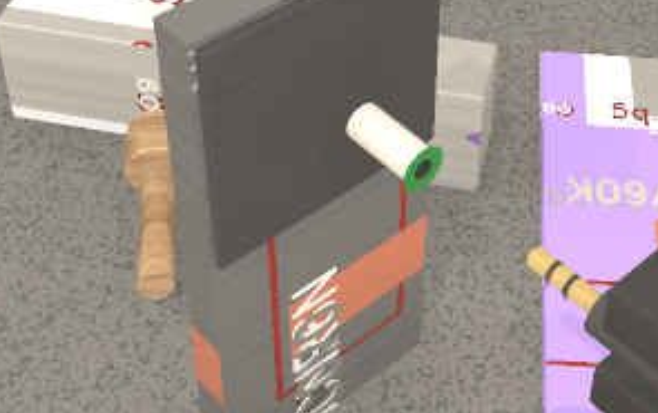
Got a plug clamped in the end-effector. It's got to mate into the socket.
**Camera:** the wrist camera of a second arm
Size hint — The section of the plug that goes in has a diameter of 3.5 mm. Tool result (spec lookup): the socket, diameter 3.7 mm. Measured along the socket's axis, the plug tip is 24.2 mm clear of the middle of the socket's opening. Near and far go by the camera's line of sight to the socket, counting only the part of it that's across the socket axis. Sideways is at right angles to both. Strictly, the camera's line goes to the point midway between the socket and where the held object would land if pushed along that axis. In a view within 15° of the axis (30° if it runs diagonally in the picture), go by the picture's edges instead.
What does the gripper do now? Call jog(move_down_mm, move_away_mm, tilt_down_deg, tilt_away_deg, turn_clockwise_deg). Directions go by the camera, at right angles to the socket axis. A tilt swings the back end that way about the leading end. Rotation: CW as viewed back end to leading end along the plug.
jog(0.1, 0.1, 0, 0, 0)
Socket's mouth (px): (423, 168)
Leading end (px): (532, 254)
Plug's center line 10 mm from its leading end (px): (581, 293)
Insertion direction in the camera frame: [-0.72, -0.46, 0.52]
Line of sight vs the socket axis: 59.6 degrees
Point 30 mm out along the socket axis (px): (560, 277)
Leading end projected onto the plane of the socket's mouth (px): (423, 168)
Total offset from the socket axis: 0.000 m
